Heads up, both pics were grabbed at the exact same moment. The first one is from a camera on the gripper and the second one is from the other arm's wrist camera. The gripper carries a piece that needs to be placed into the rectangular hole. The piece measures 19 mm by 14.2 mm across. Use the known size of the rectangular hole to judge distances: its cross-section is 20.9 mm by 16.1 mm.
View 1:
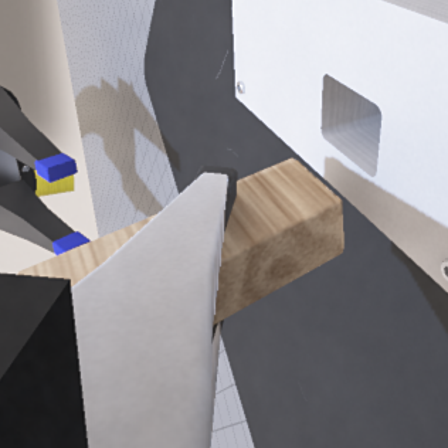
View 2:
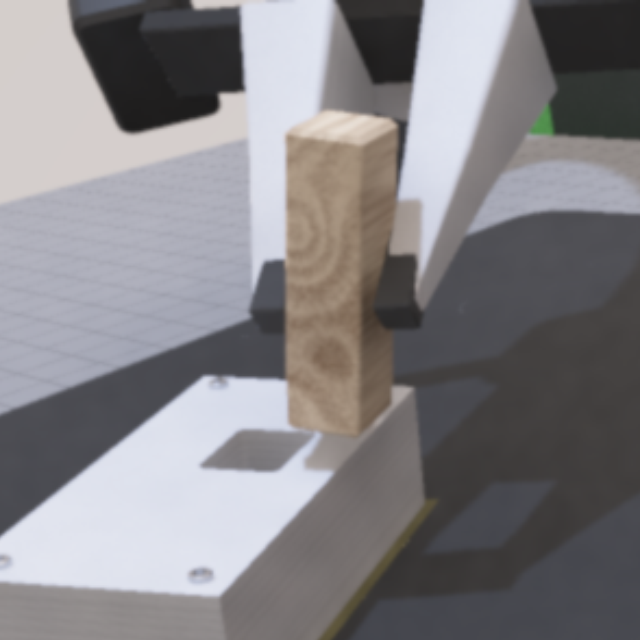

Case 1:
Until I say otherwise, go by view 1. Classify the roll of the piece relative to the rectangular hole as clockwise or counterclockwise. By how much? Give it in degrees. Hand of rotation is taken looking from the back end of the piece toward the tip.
0°
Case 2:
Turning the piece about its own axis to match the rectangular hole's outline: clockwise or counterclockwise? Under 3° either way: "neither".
neither
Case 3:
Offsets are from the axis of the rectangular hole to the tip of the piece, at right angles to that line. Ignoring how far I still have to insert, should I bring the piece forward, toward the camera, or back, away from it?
I should bring it forward.
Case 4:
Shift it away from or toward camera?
Toward
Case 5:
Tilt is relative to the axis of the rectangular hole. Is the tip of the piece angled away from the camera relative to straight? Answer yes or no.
no
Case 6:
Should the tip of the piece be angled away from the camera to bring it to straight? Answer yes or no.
yes
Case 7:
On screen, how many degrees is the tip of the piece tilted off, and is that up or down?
6°, up
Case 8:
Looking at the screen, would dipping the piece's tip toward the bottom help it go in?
Yes
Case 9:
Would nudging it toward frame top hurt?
No
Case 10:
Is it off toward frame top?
No
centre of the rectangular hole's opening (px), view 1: (348, 123)
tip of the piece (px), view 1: (320, 202)
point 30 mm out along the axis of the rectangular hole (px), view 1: (209, 161)
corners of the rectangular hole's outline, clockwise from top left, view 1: (322, 71), (382, 108), (375, 180), (320, 135)
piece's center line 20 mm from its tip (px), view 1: (233, 243)
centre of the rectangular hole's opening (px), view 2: (258, 449)
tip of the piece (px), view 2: (340, 418)
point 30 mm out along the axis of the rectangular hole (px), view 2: (238, 297)
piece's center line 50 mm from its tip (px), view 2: (342, 151)
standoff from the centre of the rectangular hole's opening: 0.0069 m
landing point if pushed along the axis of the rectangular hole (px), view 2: (344, 452)
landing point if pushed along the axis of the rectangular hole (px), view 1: (346, 192)
